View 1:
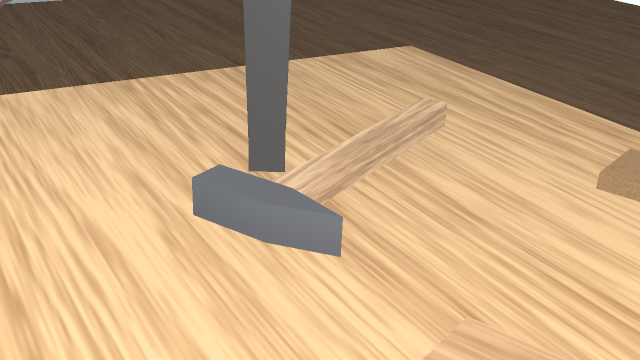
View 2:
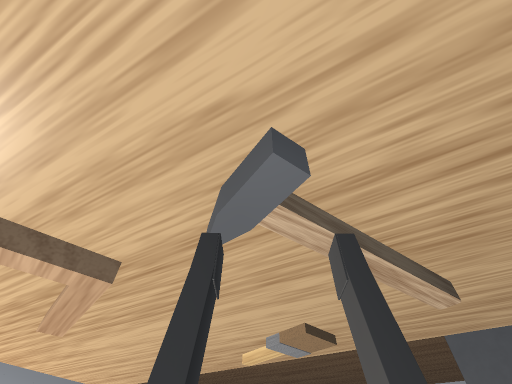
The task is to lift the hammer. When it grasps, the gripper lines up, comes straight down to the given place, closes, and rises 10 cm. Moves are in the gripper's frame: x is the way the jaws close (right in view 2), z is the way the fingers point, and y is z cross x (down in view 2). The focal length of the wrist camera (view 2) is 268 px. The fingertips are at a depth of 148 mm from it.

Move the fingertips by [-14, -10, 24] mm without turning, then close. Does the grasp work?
Yes

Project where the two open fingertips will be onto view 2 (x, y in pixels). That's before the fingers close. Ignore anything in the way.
[201, 200] and [302, 201]

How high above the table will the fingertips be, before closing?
23 mm

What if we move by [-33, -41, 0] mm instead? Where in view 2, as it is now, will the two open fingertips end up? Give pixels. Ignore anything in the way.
[141, 189] and [274, 189]

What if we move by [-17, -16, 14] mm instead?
[191, 204] and [300, 205]
